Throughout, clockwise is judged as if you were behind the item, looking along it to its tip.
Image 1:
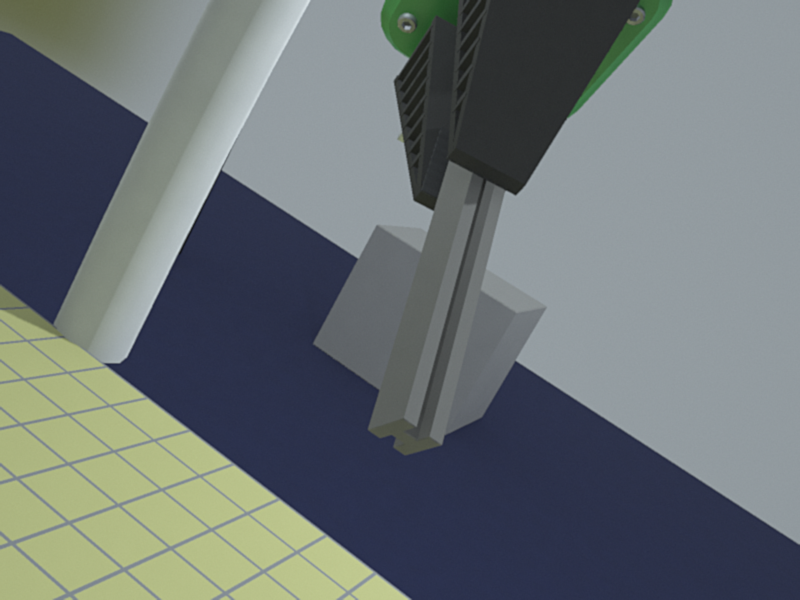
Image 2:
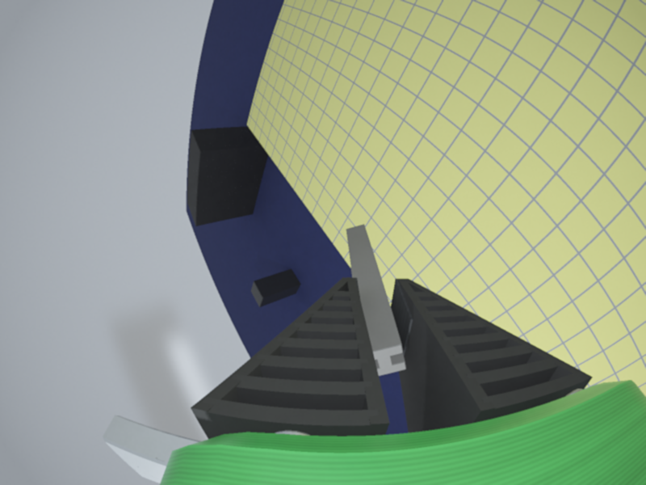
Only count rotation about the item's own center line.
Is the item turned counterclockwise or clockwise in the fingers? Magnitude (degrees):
counterclockwise, 18 degrees
